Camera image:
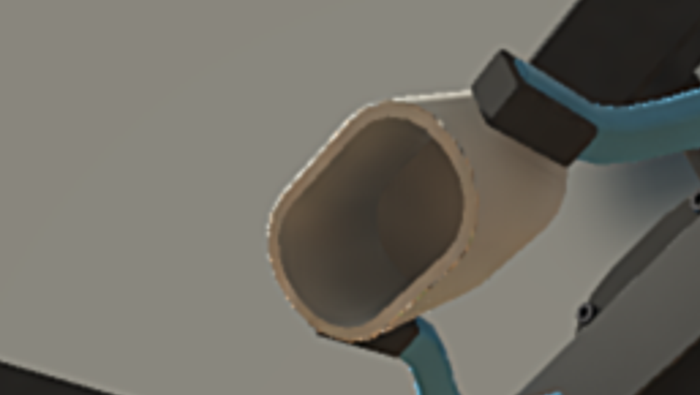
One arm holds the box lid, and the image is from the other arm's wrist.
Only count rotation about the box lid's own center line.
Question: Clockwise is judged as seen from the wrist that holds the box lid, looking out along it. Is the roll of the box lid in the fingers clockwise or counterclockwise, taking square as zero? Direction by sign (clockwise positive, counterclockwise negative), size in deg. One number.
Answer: -6.1
